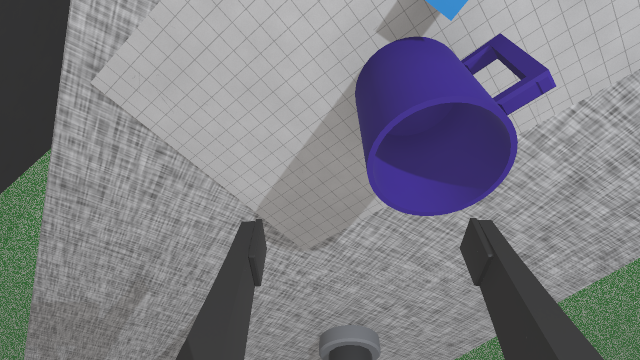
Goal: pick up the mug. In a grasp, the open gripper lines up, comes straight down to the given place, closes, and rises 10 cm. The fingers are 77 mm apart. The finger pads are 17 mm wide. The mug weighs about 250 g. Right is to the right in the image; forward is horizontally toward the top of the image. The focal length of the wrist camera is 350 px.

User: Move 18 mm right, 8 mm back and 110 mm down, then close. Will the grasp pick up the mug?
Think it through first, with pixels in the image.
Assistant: Open fingertips: [315, 115] and [435, 114]
Their height above the table: 55 mm
Way in: clear.
The fingers overlap it by 41 mm from their tips.
Width at the pads: 7 mm
Once gripped, the pads press on it head-on.
Weight: about 250 g
Center of mass: [426, 111], 43 mm horizontally from the middle of where it's gripped
The pads can hold that.
Answer: Yes.

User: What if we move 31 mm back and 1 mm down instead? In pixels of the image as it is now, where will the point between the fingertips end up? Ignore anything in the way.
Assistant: [358, 280]

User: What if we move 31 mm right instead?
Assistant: [443, 233]
